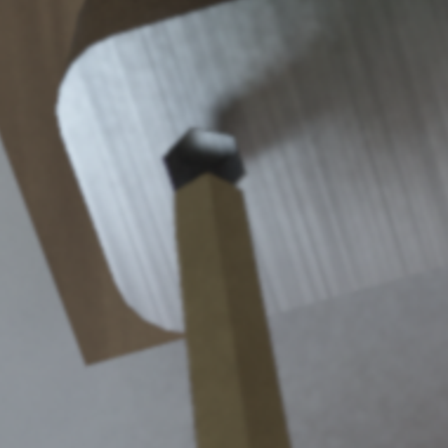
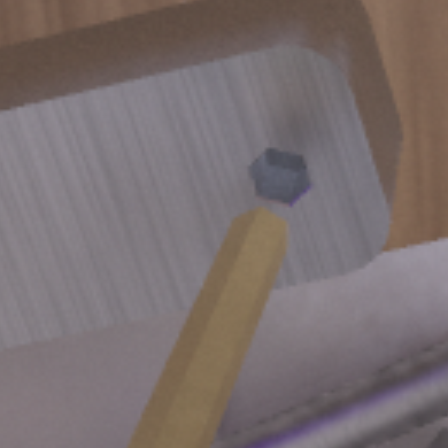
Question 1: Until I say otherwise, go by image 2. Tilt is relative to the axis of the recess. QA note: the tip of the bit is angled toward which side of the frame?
Right
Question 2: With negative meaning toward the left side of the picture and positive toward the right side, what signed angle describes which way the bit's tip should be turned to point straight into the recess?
-4°
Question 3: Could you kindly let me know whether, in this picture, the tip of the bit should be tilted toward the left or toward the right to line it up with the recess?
The tip should be tilted toward the left.
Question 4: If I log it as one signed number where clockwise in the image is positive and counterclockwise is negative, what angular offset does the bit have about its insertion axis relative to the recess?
16°
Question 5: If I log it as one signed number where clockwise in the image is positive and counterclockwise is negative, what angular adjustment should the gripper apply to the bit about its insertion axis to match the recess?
-16°
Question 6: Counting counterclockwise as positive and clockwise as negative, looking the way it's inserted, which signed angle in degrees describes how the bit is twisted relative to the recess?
-16°
